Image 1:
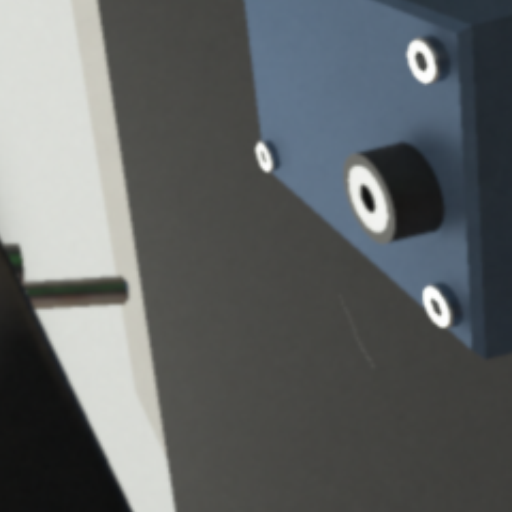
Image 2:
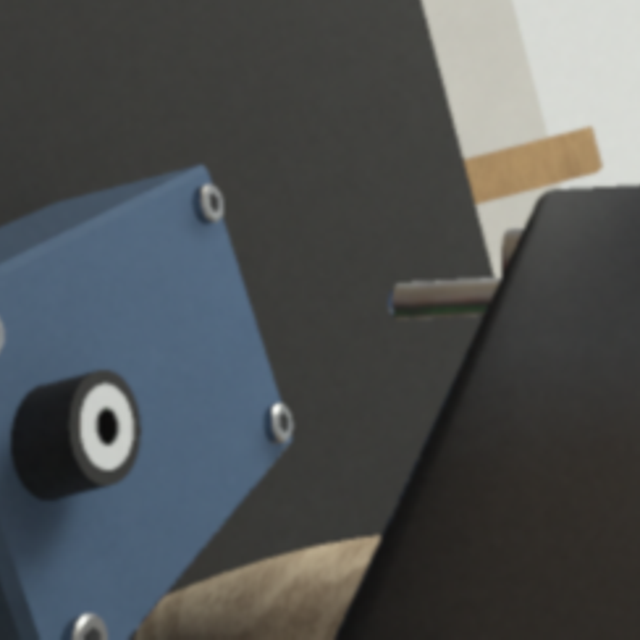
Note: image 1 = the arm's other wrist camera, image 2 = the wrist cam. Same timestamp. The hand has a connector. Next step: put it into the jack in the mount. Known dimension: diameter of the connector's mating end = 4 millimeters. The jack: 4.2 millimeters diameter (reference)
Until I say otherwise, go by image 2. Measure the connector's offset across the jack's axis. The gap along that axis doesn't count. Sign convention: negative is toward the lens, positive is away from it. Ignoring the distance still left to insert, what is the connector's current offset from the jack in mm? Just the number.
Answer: -1.1
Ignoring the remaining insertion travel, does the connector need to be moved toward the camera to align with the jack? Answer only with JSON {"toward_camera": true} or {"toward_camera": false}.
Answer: {"toward_camera": false}
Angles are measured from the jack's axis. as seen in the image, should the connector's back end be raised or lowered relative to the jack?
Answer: it should be raised.
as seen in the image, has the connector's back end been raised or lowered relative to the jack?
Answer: it's been lowered.
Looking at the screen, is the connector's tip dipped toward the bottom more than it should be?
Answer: No
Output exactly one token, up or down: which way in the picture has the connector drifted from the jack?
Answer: up
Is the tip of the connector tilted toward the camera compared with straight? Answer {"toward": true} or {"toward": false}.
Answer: {"toward": true}
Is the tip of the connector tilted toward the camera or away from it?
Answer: toward
